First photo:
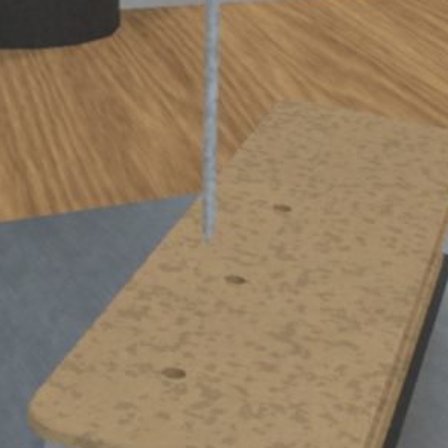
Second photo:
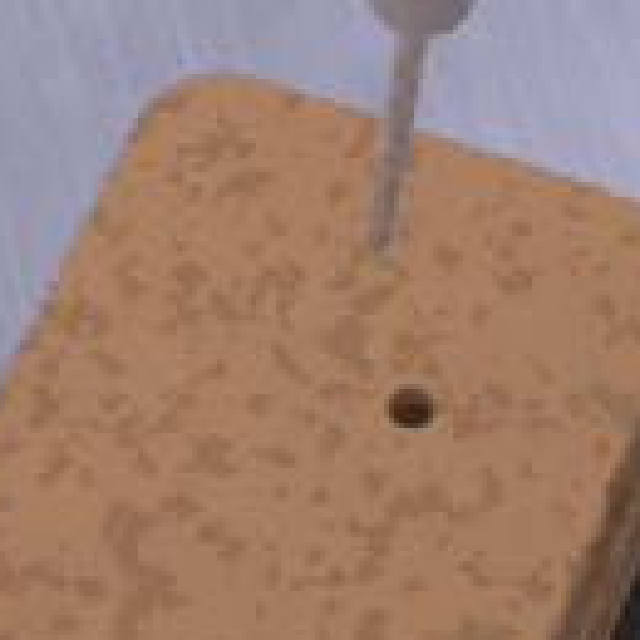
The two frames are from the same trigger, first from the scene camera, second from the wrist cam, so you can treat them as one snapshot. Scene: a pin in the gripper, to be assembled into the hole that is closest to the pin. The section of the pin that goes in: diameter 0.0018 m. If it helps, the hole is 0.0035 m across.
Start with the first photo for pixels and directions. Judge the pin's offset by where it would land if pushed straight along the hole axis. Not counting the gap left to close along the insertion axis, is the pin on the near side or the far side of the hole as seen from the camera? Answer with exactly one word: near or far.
near

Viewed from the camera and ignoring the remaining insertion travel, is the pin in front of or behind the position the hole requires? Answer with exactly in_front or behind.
in_front

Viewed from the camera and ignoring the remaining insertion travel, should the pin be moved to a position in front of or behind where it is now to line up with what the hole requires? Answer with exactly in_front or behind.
behind

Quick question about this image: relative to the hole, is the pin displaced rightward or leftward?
It's displaced rightward.

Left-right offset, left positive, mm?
-2.2 mm

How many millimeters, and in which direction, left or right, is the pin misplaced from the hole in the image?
2.2 mm, right

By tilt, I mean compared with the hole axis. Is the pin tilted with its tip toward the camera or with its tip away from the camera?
It's tilted 9° with its tip toward the camera.

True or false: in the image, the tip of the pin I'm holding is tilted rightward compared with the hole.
True

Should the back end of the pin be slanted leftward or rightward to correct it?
It should be slanted rightward.

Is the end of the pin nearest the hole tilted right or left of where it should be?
right
